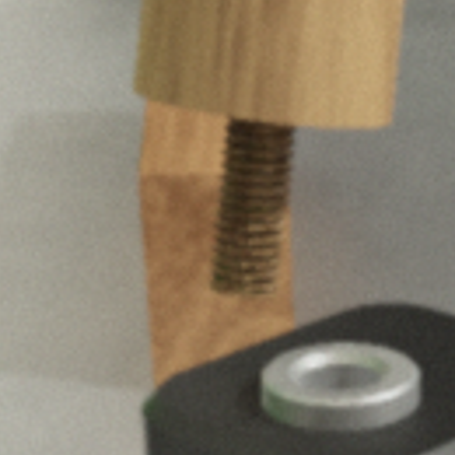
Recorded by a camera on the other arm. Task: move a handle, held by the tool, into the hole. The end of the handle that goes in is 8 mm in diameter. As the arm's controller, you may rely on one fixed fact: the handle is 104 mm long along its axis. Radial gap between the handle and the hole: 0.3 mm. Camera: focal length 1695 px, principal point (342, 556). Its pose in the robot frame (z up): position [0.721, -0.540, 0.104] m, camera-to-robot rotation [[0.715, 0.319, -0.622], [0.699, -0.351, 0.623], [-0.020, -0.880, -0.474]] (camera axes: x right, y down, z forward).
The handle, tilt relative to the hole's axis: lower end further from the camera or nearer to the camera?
Nearer
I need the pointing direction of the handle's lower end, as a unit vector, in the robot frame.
[-0.02, -0.19, -0.98]
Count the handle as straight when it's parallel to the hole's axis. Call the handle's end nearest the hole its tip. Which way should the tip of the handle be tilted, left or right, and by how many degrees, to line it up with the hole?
Right, 8.4 degrees
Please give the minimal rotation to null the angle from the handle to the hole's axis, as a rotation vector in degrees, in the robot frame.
[11, -1, 0]
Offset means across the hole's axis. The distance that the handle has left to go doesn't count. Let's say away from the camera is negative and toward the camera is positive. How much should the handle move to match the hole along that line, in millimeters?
+17.6 mm
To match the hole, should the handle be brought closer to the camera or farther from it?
Closer
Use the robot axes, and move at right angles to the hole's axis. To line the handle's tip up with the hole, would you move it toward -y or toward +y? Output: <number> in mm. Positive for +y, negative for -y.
-5.0
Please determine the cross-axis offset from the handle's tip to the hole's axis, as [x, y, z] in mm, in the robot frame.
[19.5, -5.0, 0.0]
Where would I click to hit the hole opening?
(340, 370)
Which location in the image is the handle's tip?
(243, 291)
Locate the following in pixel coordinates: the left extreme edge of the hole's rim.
(297, 372)
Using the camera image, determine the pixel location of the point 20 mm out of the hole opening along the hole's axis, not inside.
(335, 174)
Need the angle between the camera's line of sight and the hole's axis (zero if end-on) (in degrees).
67.9
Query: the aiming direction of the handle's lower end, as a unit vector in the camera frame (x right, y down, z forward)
[-0.12, 0.92, 0.36]
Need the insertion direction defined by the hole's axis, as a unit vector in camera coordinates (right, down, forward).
[0.02, 0.88, 0.47]
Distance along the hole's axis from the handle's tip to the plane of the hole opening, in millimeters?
2.5 mm
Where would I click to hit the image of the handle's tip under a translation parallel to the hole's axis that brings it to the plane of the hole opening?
(244, 313)
